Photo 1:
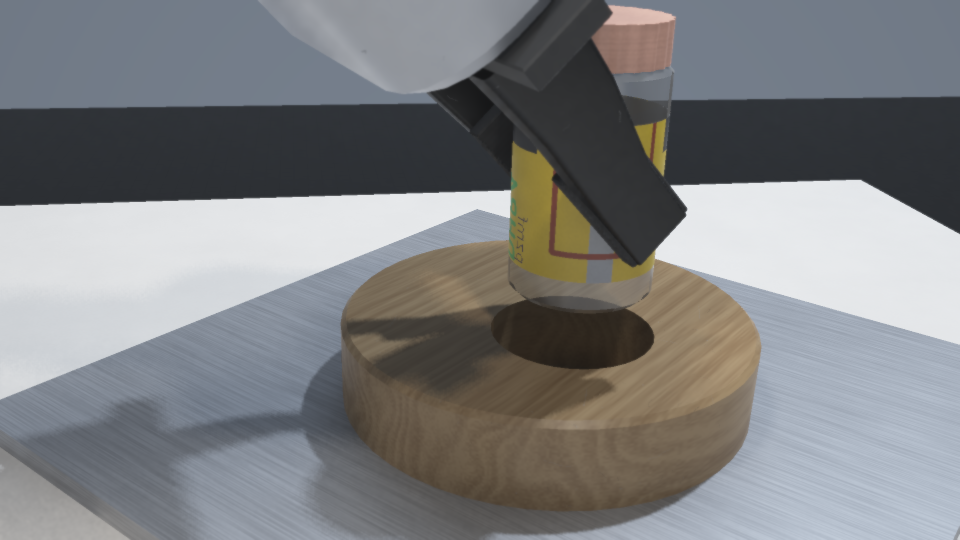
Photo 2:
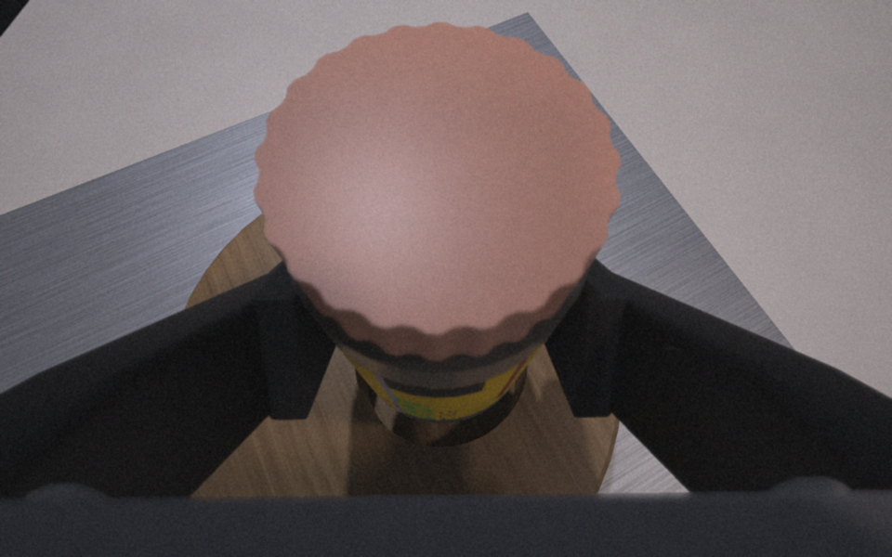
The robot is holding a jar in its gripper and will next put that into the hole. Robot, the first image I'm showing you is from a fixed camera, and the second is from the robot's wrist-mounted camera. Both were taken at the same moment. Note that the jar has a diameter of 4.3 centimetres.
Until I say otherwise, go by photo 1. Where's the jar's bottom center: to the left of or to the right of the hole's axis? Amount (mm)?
Right, 1 mm
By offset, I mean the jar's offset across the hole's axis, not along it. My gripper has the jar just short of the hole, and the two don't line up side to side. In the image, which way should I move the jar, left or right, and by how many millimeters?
Left, 1 mm
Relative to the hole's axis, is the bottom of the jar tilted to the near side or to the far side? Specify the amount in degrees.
0°
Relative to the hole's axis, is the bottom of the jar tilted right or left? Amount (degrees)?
0°
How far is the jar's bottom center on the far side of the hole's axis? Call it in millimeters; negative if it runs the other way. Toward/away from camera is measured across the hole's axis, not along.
+1
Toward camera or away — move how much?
1 mm toward the camera.
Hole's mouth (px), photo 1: [572, 329]
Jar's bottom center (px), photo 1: [578, 285]
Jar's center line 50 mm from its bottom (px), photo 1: [590, 121]
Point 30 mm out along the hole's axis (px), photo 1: [578, 237]
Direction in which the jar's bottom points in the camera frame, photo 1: [-0.03, 0.92, 0.38]
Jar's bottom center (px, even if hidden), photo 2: [441, 338]
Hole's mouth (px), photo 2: [441, 355]
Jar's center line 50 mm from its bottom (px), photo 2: [439, 261]
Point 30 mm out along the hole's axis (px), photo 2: [441, 326]
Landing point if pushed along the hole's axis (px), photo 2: [441, 351]
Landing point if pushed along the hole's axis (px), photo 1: [575, 328]
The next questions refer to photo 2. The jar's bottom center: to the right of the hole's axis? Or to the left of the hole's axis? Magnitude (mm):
0 mm
